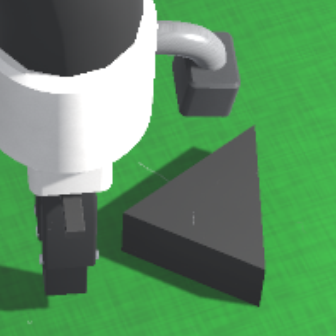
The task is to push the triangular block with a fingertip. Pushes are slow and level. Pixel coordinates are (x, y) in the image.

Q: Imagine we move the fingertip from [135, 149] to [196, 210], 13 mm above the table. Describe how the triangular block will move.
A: It slides along with almost no turn.
